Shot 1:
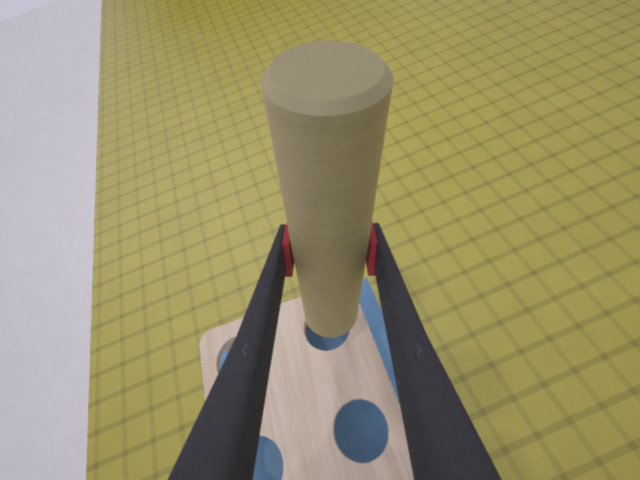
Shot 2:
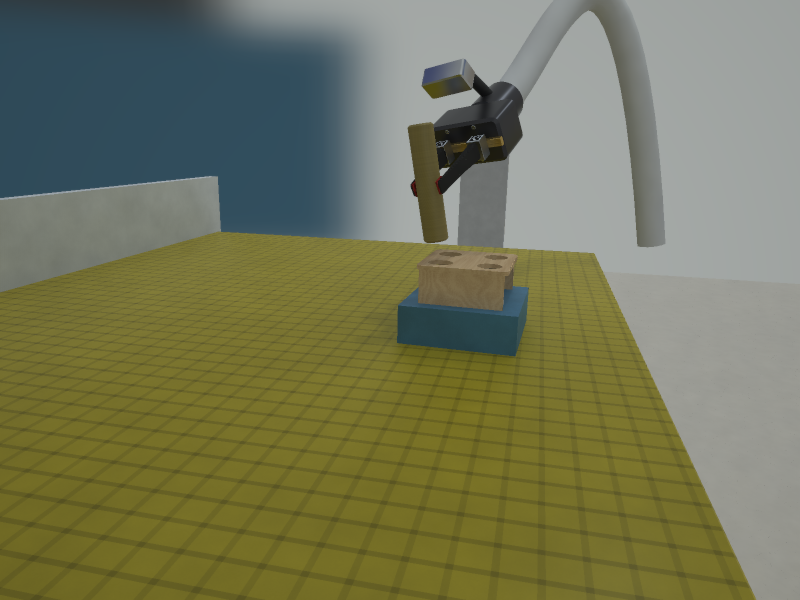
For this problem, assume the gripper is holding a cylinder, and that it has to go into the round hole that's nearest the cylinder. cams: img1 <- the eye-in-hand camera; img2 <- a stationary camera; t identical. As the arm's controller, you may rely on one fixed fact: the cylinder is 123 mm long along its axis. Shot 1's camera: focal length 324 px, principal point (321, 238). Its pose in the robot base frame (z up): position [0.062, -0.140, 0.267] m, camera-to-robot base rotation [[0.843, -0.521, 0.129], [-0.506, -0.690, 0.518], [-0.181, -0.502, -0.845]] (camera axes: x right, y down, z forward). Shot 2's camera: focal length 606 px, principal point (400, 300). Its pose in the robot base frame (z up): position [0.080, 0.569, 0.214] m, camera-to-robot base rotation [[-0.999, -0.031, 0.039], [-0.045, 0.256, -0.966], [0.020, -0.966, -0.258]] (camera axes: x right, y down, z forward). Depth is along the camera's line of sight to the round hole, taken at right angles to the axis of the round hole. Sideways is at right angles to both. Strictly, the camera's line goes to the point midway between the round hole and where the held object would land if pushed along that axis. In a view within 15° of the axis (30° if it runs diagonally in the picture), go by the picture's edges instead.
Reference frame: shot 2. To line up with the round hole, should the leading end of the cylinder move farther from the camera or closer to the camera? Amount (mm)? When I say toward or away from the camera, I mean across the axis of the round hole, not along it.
2.9 mm closer
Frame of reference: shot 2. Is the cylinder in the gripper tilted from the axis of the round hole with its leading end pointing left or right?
right
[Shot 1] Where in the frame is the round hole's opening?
(326, 326)
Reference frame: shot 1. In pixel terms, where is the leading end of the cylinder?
(330, 312)
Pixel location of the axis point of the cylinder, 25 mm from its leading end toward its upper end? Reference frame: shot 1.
(330, 290)
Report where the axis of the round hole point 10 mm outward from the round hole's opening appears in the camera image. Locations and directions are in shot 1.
(323, 321)
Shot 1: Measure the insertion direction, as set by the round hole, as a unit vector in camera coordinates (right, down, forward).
[0.18, 0.50, 0.85]
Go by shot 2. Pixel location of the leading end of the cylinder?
(436, 240)
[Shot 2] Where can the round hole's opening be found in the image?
(440, 262)
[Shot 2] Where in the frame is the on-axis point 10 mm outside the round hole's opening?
(440, 253)
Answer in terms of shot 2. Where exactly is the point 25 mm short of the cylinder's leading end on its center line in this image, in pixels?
(433, 218)
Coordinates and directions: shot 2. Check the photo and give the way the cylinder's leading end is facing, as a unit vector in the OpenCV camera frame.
[0.15, 0.96, 0.24]
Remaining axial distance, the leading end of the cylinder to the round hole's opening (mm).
23.1 mm
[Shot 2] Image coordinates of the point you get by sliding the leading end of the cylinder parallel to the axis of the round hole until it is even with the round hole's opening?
(435, 261)
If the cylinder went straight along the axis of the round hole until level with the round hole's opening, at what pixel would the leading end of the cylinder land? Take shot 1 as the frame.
(337, 325)
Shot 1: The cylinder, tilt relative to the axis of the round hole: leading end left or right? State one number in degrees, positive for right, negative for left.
-10
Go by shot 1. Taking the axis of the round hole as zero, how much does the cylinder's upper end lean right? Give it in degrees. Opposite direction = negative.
10
